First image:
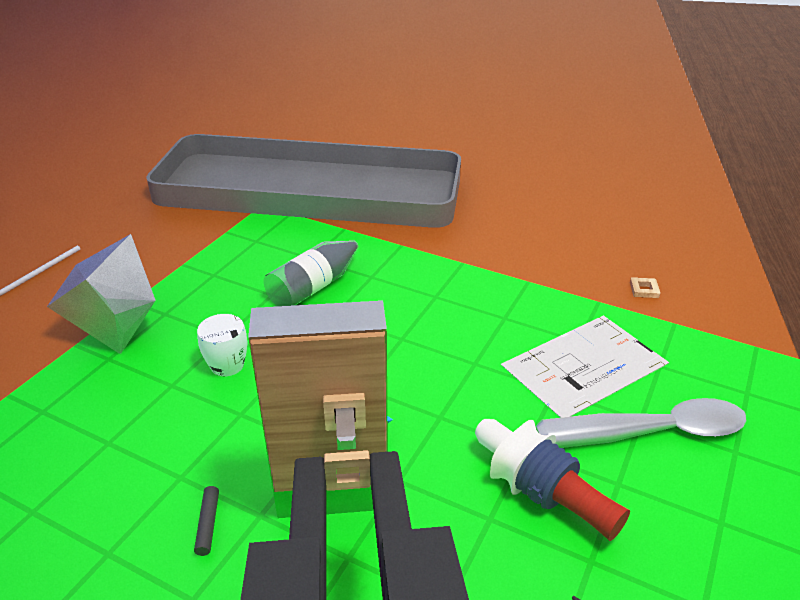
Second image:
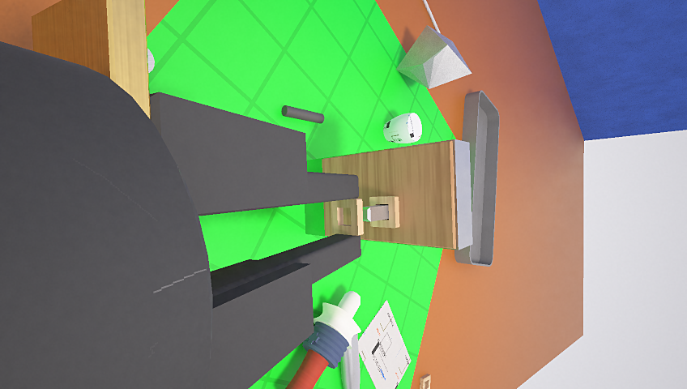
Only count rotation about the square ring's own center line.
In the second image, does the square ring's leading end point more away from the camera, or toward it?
away
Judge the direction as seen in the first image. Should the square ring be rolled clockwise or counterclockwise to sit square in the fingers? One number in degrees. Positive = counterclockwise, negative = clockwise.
0.0
